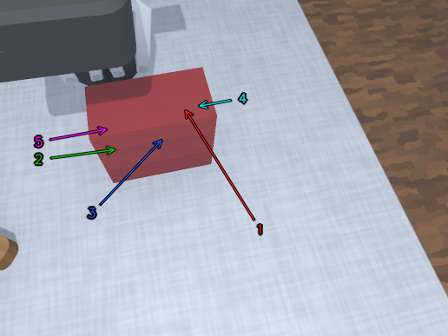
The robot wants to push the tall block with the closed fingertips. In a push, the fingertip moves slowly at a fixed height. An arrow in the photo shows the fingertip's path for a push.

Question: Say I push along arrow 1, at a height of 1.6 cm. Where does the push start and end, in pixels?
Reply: From (253, 219) to (185, 110)

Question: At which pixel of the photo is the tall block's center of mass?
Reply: (154, 129)

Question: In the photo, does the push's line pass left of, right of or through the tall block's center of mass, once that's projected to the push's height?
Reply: Right of it

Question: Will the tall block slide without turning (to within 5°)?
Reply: No
